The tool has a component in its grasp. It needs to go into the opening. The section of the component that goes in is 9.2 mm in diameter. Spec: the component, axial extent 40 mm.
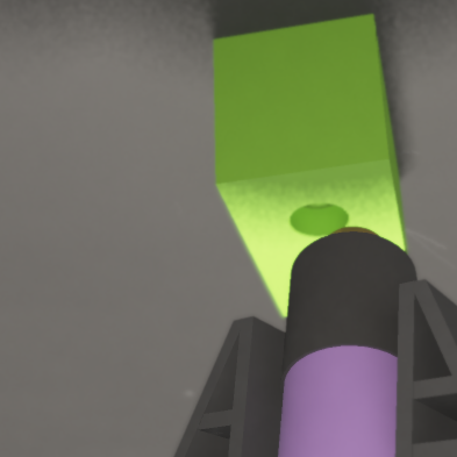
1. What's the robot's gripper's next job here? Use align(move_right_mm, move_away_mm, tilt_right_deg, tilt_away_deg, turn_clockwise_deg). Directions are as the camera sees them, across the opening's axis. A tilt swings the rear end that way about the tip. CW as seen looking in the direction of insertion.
align(-4.8, 17.9, 5, 17, 0)
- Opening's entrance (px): [319, 221]
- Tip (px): [354, 251]
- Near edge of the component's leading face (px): [353, 226]
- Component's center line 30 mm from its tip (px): [350, 432]
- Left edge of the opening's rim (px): [290, 223]
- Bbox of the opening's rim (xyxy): [290, 203, 348, 236]
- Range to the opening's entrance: 13.7 cm
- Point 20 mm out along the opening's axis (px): [327, 331]
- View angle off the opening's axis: 57°
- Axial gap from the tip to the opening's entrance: 1.69 cm
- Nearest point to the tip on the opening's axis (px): [325, 313]
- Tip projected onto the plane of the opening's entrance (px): [345, 148]
